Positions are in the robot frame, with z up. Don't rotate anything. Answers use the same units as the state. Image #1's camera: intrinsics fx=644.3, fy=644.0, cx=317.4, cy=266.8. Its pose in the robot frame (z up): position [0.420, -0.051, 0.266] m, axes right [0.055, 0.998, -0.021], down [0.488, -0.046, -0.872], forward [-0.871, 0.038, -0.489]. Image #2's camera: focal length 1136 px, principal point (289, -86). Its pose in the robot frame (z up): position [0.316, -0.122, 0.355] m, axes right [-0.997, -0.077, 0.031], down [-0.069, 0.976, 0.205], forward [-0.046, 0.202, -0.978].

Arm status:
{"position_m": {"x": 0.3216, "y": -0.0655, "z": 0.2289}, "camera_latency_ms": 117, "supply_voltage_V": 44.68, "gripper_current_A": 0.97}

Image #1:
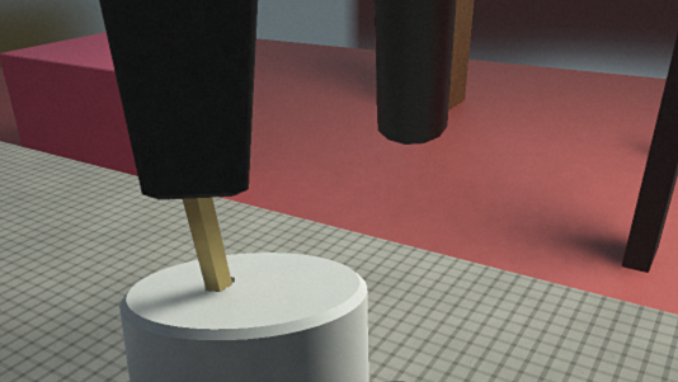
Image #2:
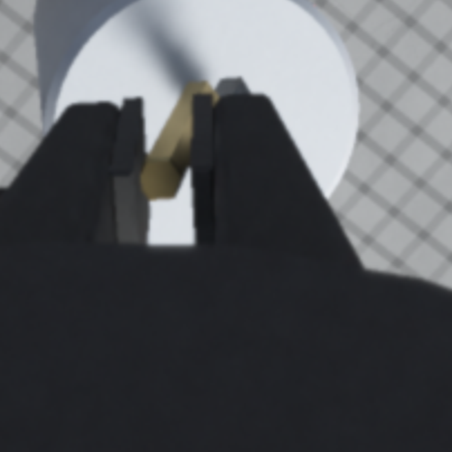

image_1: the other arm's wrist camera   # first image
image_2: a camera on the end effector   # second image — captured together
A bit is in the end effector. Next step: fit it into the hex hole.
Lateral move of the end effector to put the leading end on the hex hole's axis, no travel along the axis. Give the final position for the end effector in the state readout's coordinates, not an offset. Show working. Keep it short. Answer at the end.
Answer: Now at {"x": 0.3216, "y": -0.0655, "z": 0.2289}
Move by {"x": -0.0045, "y": -0.0001, "z": -0.0010}
x: 0.3216 - 0.0045 = 0.3171
y: -0.0655 - 0.0001 = -0.0656
z: 0.2289 - 0.0010 = 0.2279
Final answer: {"x": 0.3171, "y": -0.0656, "z": 0.2279}
